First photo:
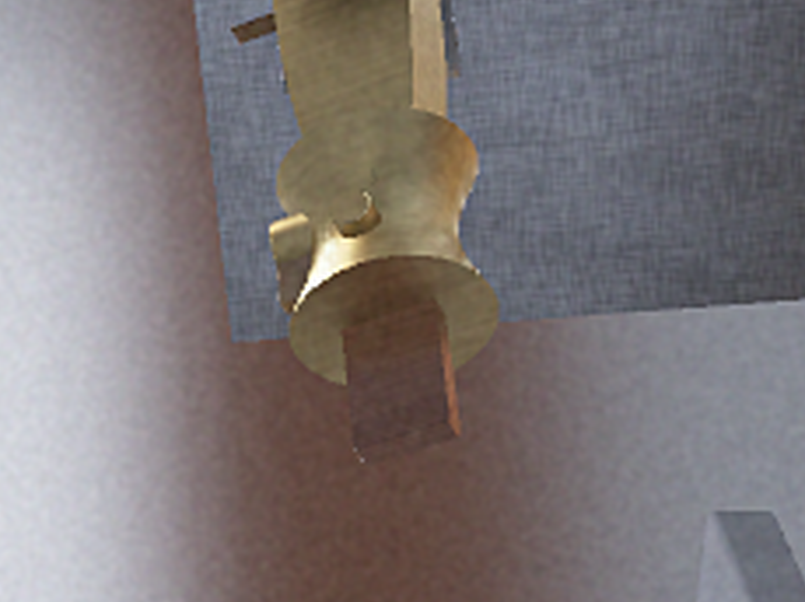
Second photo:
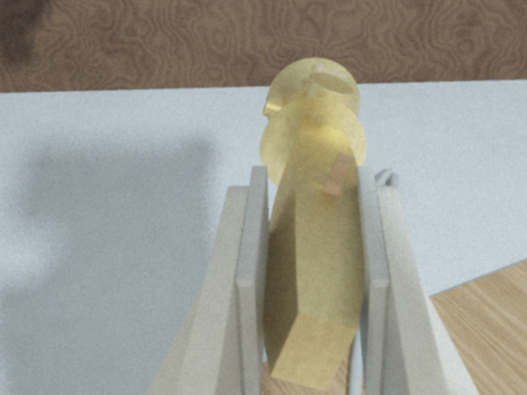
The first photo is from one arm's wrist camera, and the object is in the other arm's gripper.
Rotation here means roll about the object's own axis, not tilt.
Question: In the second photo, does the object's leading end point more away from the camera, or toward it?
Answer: away
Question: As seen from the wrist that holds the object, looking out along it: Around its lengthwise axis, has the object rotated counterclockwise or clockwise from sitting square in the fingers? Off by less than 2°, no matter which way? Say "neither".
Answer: clockwise
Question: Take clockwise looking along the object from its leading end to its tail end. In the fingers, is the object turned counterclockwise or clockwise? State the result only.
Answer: counterclockwise
